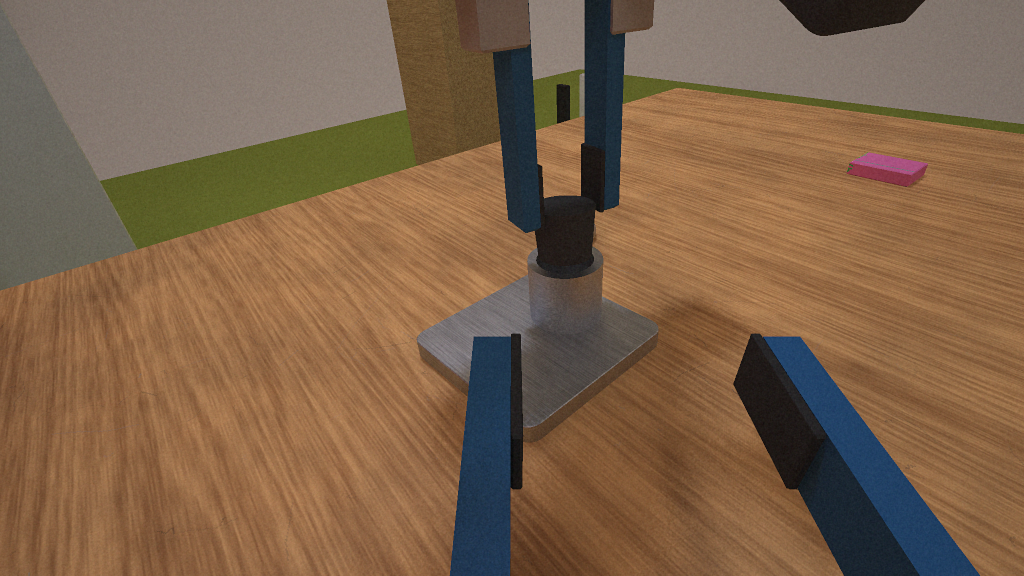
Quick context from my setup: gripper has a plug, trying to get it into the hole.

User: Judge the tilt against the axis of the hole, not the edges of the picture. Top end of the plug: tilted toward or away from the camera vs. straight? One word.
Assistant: away
